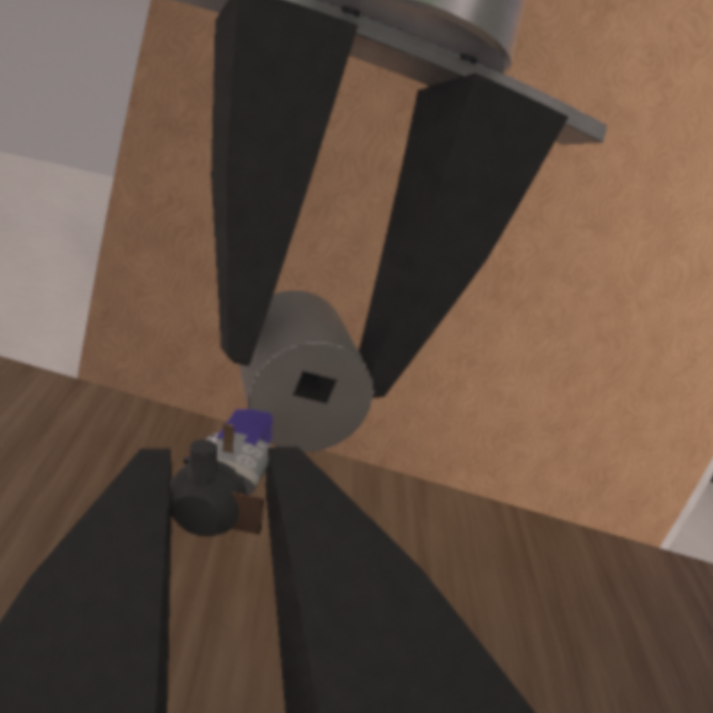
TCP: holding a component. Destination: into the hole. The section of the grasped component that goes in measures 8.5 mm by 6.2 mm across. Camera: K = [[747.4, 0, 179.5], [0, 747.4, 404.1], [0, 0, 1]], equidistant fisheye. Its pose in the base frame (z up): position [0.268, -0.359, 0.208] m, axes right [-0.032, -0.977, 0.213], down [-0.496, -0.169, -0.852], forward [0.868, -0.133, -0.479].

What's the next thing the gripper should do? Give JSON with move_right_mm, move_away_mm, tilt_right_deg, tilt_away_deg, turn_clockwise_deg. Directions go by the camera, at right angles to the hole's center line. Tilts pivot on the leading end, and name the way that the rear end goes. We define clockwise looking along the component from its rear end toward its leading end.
{"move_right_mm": 15.0, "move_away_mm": 7.9, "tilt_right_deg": 20, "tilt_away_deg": 11, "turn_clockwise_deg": 17}
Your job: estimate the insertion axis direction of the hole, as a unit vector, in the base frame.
[1.00, 0.00, 0.02]
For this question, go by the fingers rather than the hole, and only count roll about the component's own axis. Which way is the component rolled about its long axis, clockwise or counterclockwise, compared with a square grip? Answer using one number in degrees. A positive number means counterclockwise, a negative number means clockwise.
-1
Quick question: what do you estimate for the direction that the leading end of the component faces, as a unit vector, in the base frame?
[0.92, -0.39, 0.04]
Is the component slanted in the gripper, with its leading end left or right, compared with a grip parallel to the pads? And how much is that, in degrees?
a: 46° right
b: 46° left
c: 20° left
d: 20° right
d
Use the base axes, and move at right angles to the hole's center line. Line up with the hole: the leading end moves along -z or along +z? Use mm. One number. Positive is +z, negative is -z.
1
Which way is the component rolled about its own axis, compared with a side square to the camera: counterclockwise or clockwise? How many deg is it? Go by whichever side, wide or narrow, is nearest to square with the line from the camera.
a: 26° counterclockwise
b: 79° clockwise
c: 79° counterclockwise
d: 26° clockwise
a
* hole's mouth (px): [314, 387]
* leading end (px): [258, 417]
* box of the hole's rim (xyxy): [292, 370, 337, 404]
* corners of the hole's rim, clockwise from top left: [302, 370], [337, 379], [326, 404], [292, 395]
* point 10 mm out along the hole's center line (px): [322, 407]
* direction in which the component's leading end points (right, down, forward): [0.36, -0.42, 0.83]
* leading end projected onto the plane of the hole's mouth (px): [249, 378]
